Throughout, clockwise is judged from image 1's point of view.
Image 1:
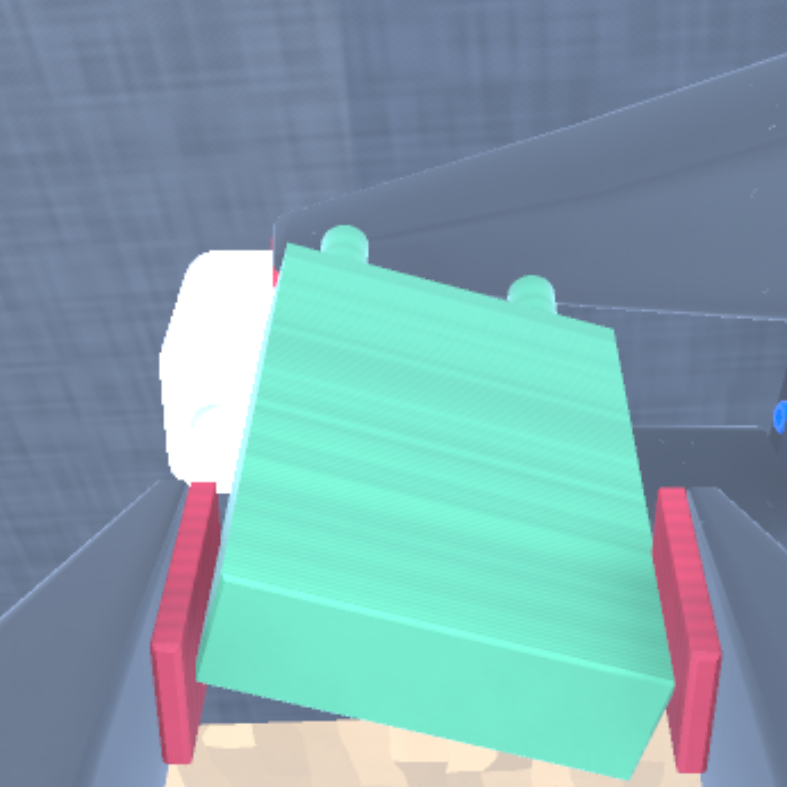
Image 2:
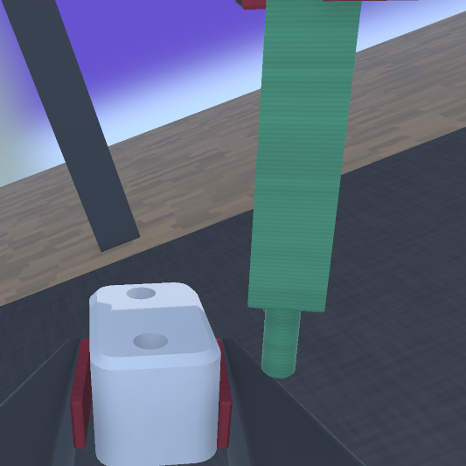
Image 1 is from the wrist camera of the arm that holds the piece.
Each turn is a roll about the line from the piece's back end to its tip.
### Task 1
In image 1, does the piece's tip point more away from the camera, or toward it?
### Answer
Away

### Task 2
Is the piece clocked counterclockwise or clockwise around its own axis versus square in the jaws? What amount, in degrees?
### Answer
Clockwise, 15.9 degrees
